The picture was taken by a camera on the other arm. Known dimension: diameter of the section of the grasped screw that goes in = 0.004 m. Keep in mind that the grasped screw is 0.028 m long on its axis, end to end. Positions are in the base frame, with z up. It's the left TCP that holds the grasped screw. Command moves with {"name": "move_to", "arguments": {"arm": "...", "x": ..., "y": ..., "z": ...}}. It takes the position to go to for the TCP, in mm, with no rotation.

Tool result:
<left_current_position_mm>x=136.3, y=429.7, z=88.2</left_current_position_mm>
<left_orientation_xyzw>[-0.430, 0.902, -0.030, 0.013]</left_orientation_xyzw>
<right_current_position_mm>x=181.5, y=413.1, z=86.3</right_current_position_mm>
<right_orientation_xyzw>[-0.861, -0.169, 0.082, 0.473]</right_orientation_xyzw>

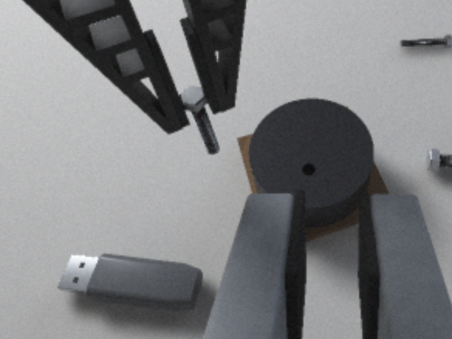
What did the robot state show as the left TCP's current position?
x=136.3, y=429.7, z=88.2

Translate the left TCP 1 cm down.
{"name": "move_to", "arguments": {"arm": "left", "x": 136.3, "y": 429.7, "z": 78.2}}

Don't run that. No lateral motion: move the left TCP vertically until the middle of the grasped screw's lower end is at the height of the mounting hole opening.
{"name": "move_to", "arguments": {"arm": "left", "x": 136.3, "y": 429.7, "z": 48.0}}
